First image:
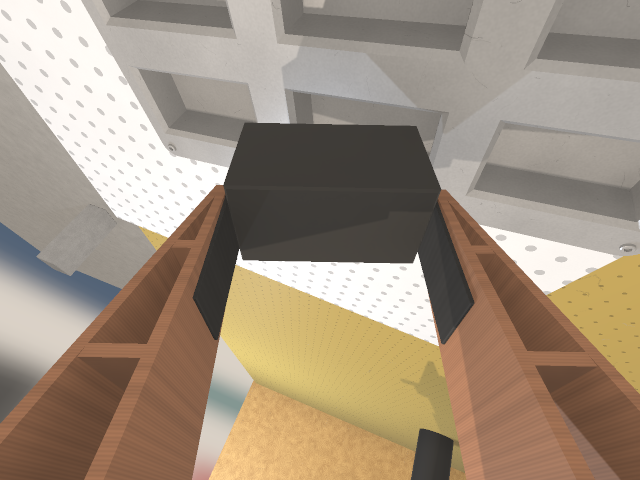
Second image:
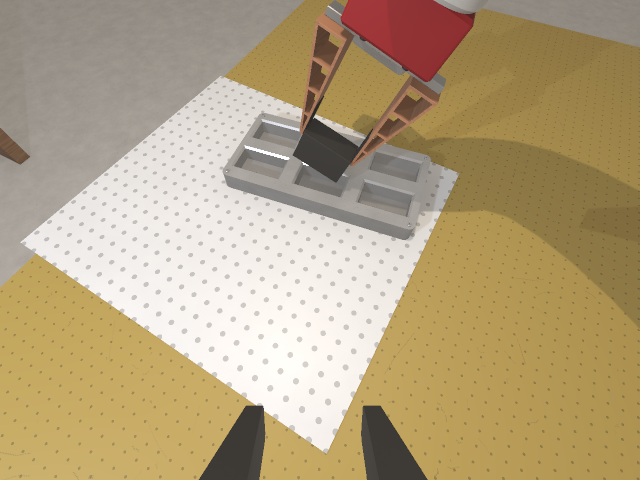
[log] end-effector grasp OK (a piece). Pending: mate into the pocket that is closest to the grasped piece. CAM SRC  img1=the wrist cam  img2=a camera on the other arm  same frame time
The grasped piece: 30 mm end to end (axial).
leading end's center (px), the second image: [319, 161]
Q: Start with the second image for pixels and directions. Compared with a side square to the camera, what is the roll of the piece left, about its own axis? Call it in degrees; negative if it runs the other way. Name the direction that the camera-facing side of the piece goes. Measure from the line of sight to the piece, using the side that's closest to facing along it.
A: 0.0
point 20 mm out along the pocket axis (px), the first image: [341, 178]
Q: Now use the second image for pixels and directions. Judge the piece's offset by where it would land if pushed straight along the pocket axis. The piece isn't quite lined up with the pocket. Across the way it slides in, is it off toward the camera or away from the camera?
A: away
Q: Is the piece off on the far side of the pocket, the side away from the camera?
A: Yes
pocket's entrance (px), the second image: [321, 179]
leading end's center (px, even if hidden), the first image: [328, 163]
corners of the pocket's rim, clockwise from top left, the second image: [303, 163], [348, 175], [340, 195], [293, 182]
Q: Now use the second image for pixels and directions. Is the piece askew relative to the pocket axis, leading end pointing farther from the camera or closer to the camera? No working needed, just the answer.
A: closer
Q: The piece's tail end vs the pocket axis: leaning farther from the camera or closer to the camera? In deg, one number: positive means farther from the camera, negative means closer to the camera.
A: 1.5
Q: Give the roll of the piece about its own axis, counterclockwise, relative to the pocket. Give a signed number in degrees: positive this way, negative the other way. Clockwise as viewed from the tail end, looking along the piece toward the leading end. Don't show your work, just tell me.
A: -3.2
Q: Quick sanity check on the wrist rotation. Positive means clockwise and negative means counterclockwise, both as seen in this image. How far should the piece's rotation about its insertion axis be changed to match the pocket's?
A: -3.2°
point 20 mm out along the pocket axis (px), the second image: [322, 165]
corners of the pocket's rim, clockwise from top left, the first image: [290, 94], [440, 117], [422, 182], [299, 157]
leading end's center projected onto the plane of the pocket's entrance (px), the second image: [318, 174]
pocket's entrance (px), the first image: [359, 140]
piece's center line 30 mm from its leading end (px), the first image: [329, 229]
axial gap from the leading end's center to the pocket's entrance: 19 mm
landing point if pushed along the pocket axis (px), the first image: [346, 127]
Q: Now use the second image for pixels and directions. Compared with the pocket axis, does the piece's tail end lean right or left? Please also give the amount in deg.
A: right, 21.6 degrees
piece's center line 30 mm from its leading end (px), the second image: [332, 139]
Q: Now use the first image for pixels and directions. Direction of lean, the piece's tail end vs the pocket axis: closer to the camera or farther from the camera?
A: closer
